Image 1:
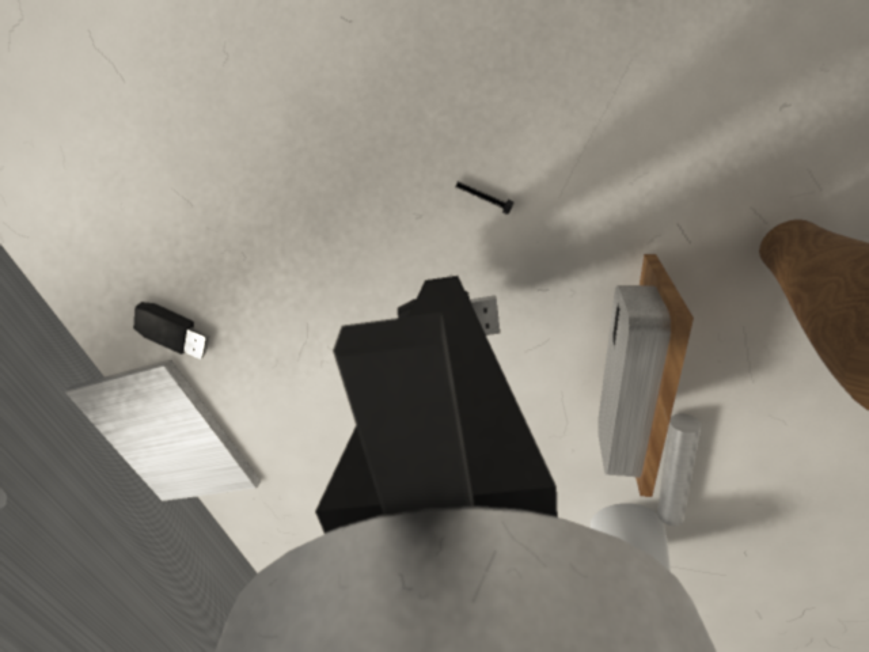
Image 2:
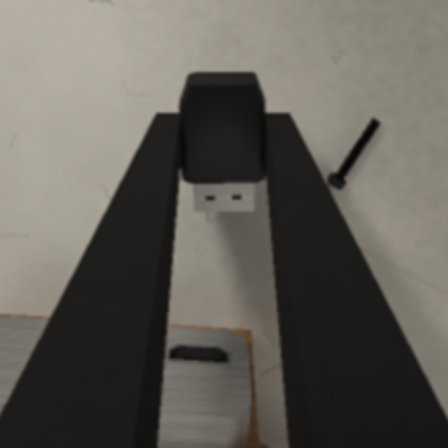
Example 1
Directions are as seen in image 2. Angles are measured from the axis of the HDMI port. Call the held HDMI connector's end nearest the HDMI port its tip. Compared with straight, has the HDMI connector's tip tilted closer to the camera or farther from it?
Farther from the camera.
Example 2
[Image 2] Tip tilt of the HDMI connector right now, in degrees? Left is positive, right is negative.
-5°
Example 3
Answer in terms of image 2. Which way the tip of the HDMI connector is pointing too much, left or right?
It points too much to the right.
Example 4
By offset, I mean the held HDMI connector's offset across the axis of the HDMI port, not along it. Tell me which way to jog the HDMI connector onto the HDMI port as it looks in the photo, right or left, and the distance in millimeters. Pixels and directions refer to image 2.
Left, 3.2 millimeters
